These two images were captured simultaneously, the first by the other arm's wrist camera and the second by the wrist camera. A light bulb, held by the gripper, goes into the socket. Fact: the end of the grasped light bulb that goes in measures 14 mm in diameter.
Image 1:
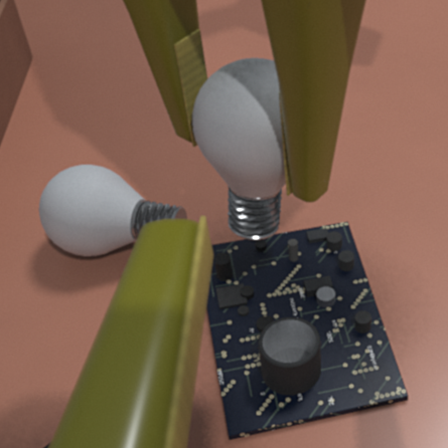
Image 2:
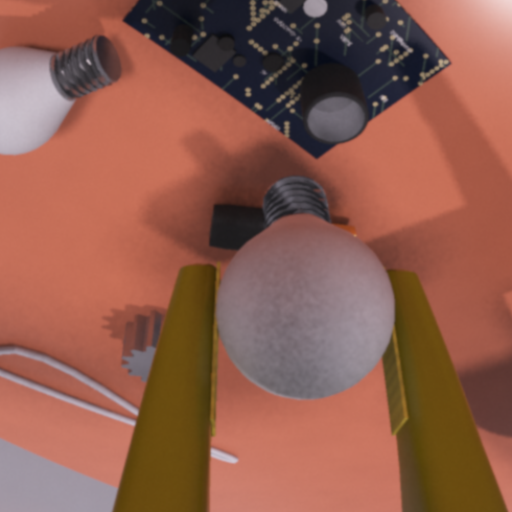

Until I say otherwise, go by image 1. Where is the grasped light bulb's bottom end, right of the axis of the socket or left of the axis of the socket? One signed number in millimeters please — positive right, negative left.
-6.5
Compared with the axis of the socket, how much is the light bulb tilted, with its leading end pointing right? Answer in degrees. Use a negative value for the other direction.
-6.4
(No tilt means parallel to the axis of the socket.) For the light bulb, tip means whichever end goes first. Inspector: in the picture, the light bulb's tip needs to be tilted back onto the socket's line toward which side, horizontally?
Right
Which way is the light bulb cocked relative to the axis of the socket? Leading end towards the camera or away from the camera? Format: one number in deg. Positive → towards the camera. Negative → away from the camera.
+7.5
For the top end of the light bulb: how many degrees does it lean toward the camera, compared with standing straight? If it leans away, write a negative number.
-7.5°
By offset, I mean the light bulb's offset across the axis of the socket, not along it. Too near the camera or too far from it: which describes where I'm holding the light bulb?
Too far from it.
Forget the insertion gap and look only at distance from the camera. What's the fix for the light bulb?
Move it toward the camera.
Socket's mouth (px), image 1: x=289, y=340
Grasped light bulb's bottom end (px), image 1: x=253, y=225
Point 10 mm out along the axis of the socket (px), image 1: x=287, y=319
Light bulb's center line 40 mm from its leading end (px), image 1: x=258, y=92
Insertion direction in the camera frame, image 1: [-0.05, 0.68, 0.73]
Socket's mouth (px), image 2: x=336, y=120
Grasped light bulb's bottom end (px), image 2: x=295, y=200
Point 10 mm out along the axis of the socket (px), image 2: x=340, y=143
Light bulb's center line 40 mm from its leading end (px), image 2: x=308, y=347
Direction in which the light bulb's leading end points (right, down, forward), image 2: [-0.02, -0.70, 0.71]
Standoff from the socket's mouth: 36.1 mm
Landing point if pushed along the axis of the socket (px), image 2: x=287, y=102
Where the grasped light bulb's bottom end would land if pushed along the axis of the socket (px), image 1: x=263, y=308
